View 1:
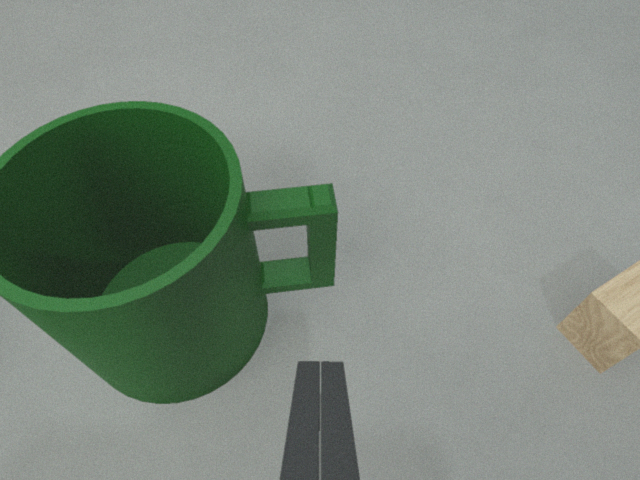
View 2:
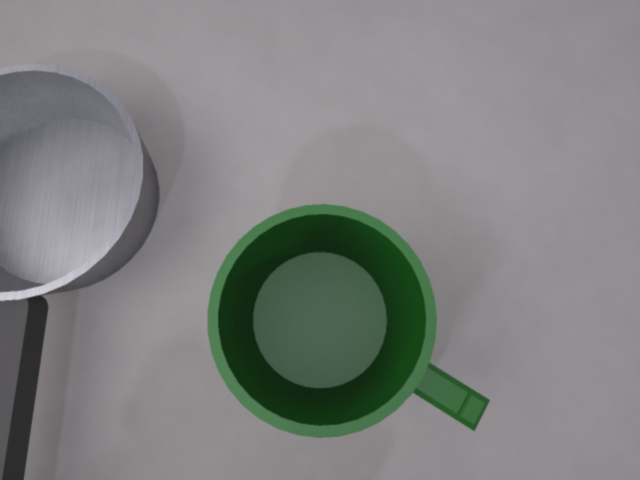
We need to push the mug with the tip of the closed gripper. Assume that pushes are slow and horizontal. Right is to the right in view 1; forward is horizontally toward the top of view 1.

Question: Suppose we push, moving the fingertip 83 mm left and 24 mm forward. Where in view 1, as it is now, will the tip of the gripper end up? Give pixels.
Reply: [46, 302]

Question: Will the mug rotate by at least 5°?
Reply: Yes.

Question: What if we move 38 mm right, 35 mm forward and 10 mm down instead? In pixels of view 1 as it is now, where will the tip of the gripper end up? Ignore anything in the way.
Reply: [433, 285]

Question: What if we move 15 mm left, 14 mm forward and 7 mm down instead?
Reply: [270, 344]

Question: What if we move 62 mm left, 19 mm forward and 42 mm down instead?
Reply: [153, 366]

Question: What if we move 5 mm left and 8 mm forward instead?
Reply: [301, 354]

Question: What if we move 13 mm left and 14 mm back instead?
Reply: [268, 438]

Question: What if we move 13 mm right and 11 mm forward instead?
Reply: [364, 343]

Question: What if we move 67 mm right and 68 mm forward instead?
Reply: [509, 190]

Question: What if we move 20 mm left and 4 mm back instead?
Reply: [247, 396]
